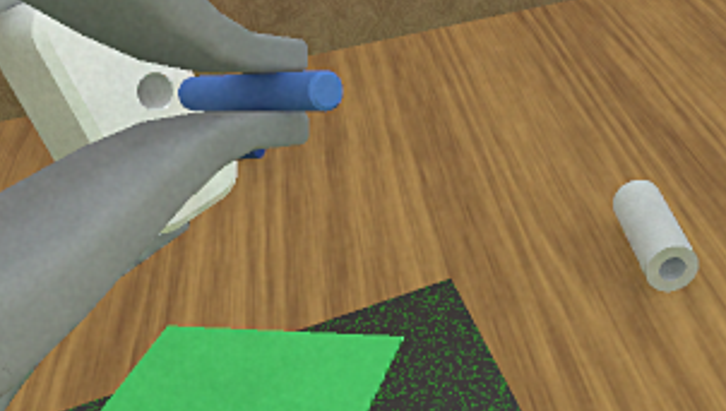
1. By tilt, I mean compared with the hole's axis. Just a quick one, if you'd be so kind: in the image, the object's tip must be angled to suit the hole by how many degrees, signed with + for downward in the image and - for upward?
-2°

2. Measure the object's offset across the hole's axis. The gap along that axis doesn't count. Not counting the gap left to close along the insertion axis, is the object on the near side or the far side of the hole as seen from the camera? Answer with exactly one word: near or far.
far
